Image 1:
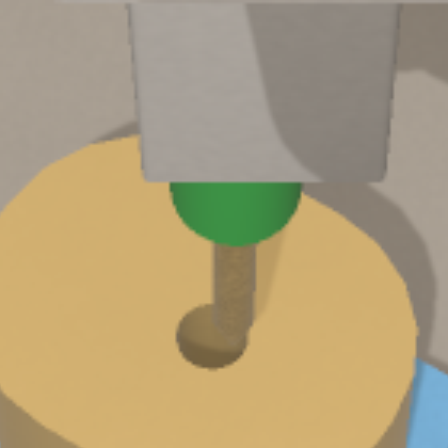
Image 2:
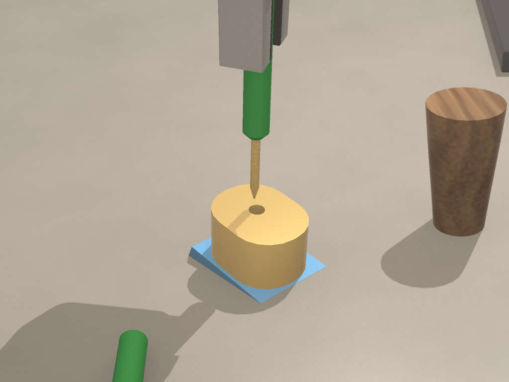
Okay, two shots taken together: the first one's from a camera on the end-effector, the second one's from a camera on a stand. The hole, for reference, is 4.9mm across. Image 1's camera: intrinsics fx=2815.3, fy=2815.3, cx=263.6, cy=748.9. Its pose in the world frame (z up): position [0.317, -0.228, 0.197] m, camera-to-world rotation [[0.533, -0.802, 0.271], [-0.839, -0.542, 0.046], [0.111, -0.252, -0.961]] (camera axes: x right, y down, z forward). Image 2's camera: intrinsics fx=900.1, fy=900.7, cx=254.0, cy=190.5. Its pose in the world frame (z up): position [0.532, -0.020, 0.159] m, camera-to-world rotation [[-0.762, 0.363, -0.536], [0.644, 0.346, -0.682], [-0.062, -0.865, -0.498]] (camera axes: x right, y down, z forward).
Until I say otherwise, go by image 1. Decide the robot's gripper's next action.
Swing the grasped probe's rear end 3° farther from the camera, pivoting on its tip. Move the grasped probe 1.4 mm left and 1.8 mm farther from the camera. Then guide it straight in.
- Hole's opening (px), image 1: [212, 336]
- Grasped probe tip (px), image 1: [233, 342]
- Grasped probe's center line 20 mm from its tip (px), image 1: [235, 207]
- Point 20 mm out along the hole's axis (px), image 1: [206, 185]
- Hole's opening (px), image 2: [256, 209]
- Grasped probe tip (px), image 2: [254, 198]
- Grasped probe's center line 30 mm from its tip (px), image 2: [256, 108]
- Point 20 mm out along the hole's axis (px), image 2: [258, 153]
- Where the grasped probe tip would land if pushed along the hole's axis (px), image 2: [254, 205]
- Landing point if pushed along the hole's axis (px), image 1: [233, 359]
